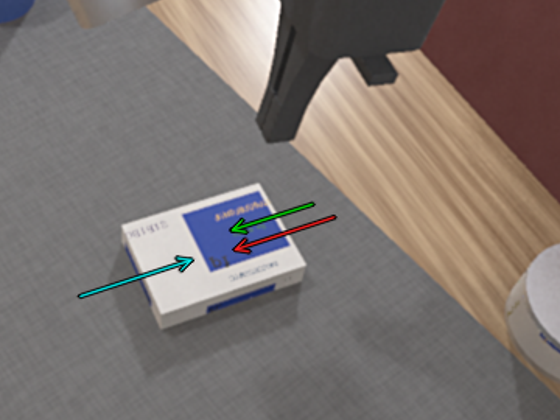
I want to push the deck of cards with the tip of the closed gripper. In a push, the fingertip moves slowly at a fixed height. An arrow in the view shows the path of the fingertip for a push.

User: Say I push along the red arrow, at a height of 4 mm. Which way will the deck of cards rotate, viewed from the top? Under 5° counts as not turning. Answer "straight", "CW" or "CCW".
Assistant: straight

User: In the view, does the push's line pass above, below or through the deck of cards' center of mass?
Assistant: Through it

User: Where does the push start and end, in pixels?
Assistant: From (334, 217) to (235, 249)
